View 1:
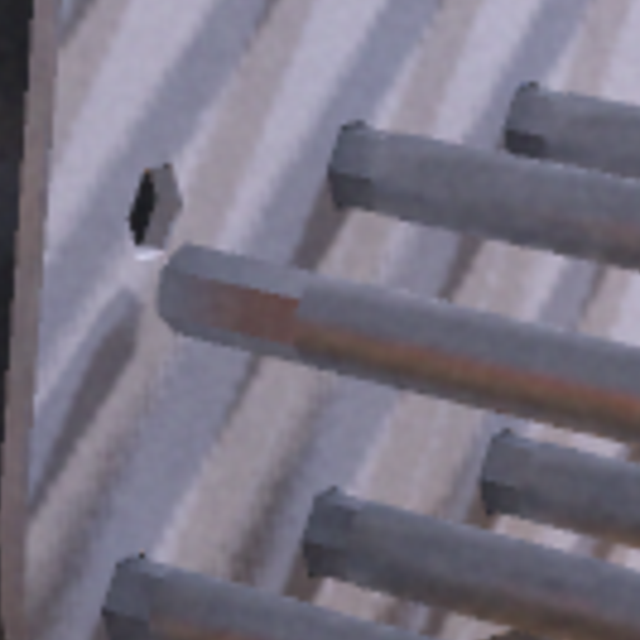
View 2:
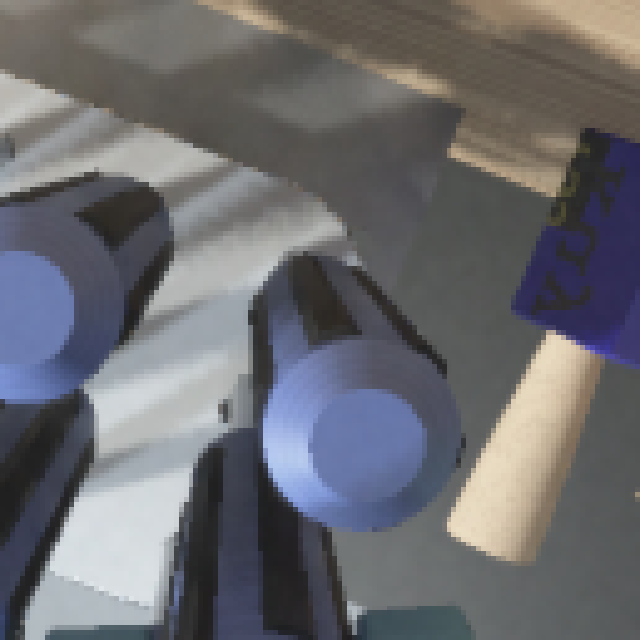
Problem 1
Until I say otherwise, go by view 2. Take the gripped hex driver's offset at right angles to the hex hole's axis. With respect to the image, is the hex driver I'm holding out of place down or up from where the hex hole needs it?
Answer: up
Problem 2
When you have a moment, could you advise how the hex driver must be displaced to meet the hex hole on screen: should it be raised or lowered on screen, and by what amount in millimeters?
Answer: Lowered, 4.0 mm
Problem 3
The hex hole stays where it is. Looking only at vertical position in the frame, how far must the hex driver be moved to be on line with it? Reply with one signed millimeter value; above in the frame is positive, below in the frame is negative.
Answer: -4.0 mm
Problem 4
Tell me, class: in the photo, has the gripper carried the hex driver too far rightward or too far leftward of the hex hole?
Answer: It has carried it too far rightward.
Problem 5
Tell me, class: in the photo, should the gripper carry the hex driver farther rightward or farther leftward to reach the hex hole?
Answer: It should carry it farther leftward.
